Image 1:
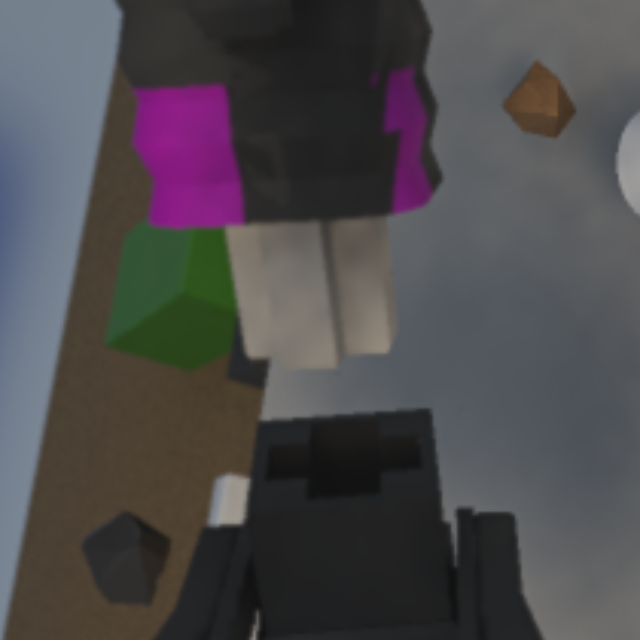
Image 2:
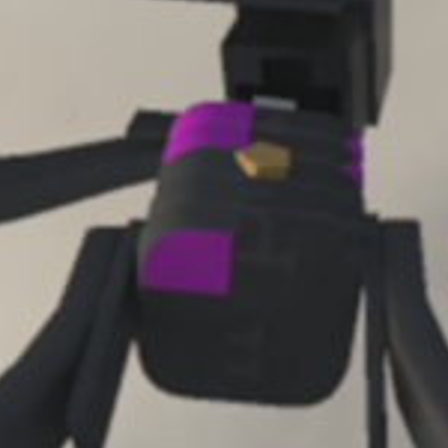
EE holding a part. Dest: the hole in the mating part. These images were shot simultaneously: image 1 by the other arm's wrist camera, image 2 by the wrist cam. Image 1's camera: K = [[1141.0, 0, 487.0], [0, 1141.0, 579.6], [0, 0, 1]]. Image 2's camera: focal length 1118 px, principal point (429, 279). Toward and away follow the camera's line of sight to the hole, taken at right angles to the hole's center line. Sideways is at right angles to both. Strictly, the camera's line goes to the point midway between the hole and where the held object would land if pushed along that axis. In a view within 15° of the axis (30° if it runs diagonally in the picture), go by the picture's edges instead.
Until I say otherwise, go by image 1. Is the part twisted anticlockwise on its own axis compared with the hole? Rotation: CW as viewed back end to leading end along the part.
no
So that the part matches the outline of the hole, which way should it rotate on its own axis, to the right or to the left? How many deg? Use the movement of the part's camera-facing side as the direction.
9° right
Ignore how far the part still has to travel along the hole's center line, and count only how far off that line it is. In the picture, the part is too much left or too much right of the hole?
Too much left
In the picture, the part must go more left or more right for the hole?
More right
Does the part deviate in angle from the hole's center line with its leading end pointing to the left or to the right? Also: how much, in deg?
0°
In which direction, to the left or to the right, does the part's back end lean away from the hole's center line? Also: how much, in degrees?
0°
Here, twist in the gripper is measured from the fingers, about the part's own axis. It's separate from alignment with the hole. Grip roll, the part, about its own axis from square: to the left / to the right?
left
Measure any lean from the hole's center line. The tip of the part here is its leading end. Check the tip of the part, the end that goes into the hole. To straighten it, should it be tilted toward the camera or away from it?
Away from it
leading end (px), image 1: (324, 348)
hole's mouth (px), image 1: (344, 457)
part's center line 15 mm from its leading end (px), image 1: (303, 195)
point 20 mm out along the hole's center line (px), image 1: (322, 280)
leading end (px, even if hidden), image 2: (270, 142)
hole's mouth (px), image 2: (289, 107)
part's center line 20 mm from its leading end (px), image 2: (261, 212)
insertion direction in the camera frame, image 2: [0.08, -0.57, 0.82]
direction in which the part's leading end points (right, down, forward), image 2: [-0.06, -0.56, 0.83]
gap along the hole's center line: 13.0 mm
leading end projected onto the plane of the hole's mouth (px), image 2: (287, 103)
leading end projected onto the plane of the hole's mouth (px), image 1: (338, 458)
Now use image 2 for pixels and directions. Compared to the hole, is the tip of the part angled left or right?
Left.
